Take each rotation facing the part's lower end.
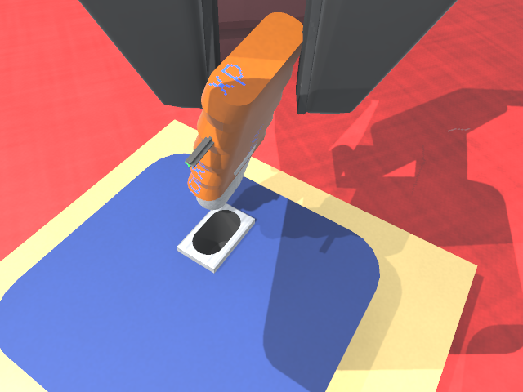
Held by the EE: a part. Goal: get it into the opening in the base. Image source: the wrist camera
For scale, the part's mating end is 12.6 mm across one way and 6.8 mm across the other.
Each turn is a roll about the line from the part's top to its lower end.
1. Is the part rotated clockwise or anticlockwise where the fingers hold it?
anticlockwise
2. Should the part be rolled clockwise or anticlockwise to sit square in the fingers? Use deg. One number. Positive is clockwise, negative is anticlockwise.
29
